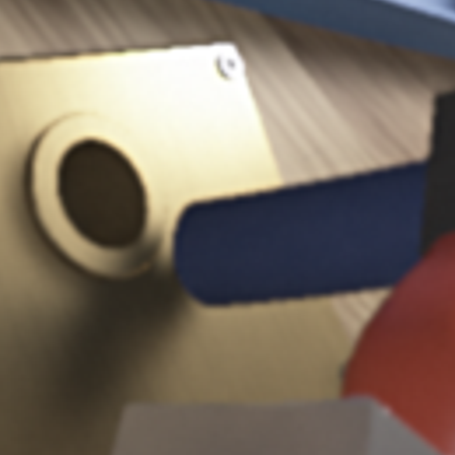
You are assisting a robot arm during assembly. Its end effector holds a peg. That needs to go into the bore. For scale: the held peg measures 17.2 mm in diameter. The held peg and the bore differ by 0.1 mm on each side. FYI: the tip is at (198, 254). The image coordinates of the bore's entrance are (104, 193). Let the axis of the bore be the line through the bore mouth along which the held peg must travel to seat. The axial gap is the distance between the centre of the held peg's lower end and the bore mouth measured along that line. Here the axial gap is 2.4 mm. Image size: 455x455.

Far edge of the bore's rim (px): (144, 181)
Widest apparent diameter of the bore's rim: 119 px
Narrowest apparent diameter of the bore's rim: 87 px
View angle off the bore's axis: 39 deg
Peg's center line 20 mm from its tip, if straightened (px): (290, 224)
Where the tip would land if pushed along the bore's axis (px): (188, 257)

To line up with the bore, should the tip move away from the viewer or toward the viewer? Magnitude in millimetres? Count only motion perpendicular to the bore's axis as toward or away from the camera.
11.3 mm toward

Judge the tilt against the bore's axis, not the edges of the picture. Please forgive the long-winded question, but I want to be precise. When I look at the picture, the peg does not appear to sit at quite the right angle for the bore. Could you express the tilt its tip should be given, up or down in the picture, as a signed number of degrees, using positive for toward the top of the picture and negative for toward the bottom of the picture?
-10°

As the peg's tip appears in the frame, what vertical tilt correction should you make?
Tip tilted down

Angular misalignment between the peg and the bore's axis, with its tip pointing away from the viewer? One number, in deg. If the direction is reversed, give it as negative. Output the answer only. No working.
-9
